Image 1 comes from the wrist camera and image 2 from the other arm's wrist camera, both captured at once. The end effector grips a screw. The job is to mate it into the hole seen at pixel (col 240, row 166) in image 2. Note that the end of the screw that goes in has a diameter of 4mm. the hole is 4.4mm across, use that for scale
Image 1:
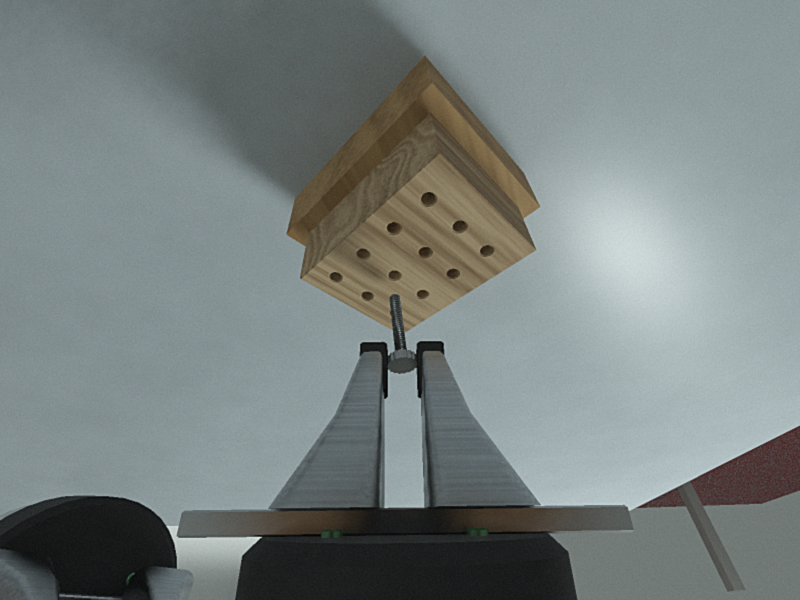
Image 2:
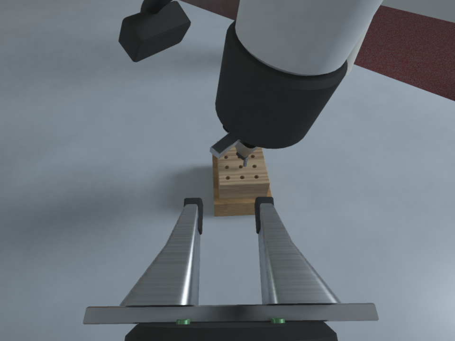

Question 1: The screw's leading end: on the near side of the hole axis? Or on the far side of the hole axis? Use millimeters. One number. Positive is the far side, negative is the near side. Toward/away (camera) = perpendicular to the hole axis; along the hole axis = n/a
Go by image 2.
-3

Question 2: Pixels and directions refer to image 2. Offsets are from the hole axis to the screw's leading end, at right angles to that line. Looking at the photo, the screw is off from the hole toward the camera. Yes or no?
Yes

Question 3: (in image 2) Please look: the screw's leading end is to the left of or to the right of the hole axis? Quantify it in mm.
right, 4 mm

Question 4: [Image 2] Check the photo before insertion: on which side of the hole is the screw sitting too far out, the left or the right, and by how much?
The right, 4 mm

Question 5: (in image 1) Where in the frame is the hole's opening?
(394, 275)

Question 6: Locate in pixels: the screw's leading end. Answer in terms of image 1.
(394, 297)

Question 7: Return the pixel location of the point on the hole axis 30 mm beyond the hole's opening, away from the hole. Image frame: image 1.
(397, 345)

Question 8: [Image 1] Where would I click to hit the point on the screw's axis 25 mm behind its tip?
(401, 356)

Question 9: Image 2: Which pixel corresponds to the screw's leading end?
(244, 165)

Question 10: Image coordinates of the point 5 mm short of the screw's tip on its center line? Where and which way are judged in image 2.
(245, 162)

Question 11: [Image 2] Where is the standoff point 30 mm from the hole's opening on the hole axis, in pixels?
(242, 145)

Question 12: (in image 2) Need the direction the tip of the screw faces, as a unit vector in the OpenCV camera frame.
[-0.06, 0.69, 0.72]

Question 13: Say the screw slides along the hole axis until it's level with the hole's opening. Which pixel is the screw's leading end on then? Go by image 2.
(244, 169)

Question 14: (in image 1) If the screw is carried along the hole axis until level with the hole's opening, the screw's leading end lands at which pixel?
(394, 286)
